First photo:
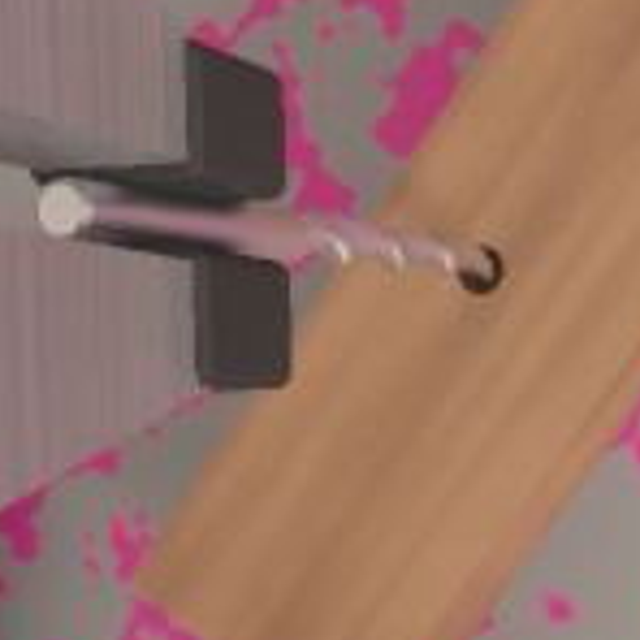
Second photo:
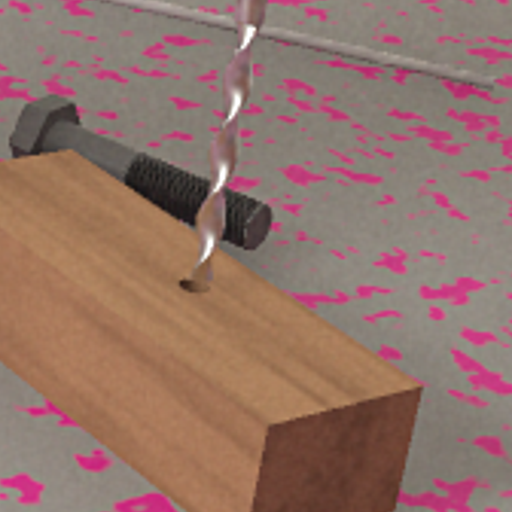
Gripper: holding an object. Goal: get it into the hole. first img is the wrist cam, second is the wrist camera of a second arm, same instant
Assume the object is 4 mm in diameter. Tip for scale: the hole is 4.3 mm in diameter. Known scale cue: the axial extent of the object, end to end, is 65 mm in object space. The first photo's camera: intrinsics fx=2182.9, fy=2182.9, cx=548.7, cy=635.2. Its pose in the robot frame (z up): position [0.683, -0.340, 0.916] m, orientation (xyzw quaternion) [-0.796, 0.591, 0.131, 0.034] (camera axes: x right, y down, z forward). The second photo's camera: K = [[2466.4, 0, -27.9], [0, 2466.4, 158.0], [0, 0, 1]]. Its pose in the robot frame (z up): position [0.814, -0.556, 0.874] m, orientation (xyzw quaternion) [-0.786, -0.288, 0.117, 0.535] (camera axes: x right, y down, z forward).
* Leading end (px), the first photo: [478, 261]
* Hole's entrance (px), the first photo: [480, 269]
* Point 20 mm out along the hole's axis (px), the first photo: [410, 254]
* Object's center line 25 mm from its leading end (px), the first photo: [353, 246]
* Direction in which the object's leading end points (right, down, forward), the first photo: [0.36, -0.11, 0.93]
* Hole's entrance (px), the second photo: [194, 286]
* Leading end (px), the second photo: [200, 279]
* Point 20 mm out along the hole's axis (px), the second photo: [218, 151]
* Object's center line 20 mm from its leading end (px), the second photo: [226, 139]
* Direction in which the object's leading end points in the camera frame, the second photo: [-0.15, 0.94, 0.29]
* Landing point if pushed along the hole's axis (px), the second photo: [198, 288]
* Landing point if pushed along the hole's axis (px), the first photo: [483, 262]
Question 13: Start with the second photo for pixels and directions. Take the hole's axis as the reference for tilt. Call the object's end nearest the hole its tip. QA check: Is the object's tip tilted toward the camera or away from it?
The tip is tilted 7° toward the camera.
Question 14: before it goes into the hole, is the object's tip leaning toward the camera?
yes
